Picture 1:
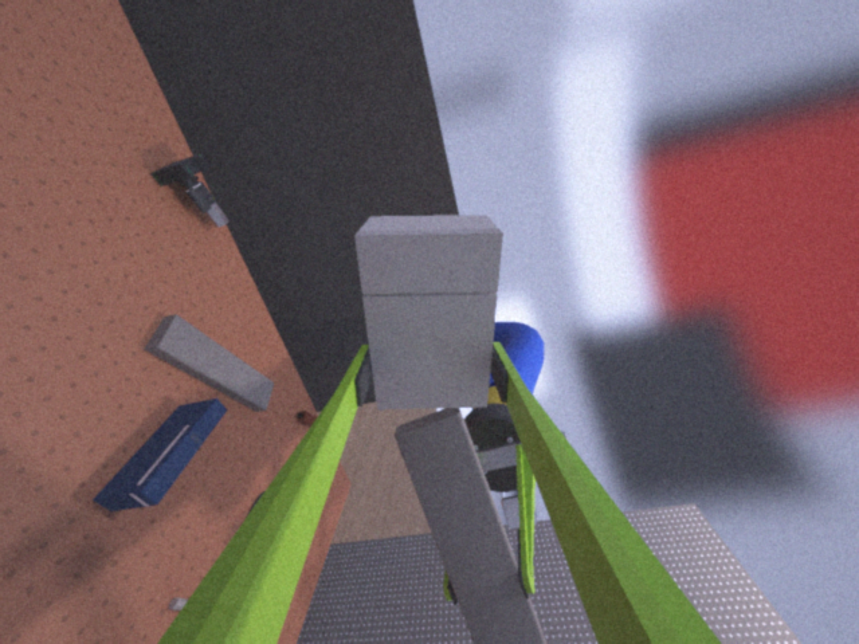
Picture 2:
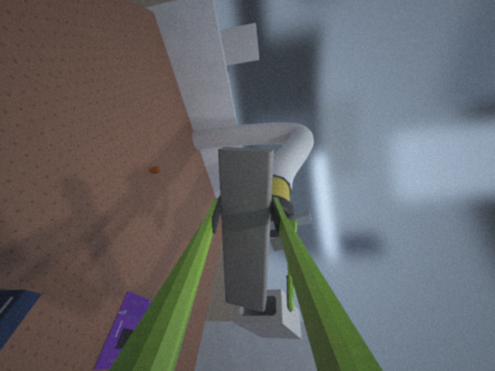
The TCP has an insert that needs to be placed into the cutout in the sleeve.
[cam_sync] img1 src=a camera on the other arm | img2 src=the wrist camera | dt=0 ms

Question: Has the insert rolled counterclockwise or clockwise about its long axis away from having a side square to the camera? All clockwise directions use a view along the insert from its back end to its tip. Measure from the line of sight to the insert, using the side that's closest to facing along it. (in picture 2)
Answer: Clockwise

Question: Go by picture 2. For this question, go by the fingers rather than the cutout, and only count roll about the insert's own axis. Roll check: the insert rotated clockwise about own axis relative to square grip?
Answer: Yes

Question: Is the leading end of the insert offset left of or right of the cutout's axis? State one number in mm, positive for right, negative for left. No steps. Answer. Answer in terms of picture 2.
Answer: -2.9

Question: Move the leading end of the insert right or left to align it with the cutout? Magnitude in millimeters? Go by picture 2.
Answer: Right, 2.9 mm

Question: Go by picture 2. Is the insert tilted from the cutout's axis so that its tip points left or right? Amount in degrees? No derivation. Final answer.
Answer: Left, 21°

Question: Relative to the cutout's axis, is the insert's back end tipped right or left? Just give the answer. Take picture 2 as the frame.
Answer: Right

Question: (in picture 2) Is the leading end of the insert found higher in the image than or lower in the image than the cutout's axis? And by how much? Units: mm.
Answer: Lower, 0.8 mm

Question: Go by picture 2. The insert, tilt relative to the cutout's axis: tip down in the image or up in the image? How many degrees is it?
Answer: Down, 22°

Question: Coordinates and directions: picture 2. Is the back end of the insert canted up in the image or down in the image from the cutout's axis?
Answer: Up

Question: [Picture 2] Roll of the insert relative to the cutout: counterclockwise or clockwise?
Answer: Clockwise

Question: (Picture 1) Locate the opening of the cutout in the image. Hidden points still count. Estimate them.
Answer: [431, 388]

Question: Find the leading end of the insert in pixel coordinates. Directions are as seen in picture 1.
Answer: [427, 419]

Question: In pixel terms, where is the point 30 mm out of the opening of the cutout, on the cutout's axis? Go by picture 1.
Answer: [432, 430]

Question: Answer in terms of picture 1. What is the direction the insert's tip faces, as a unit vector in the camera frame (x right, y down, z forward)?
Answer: [-0.35, -0.94, -0.05]

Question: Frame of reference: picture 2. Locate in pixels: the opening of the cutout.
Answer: [257, 305]

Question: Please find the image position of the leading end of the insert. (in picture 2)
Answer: [246, 299]

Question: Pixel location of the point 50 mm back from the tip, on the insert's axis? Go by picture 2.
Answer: [246, 256]

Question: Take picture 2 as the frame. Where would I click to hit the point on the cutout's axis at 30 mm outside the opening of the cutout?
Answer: [245, 296]

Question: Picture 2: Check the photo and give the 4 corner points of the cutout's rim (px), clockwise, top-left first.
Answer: [241, 296], [276, 295], [276, 315], [239, 315]

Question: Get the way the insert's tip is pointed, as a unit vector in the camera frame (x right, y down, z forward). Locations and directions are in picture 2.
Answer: [-0.01, 0.95, 0.32]

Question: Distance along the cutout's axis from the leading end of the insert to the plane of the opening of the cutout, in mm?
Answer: 22.9 mm

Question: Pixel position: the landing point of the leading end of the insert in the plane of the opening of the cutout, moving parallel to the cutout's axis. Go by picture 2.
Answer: [255, 306]

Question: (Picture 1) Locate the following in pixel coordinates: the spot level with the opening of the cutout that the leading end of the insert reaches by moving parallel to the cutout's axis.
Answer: [426, 387]

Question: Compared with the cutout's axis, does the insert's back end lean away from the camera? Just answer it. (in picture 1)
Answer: No

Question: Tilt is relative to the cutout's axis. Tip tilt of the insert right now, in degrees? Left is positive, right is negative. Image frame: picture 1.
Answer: +19°
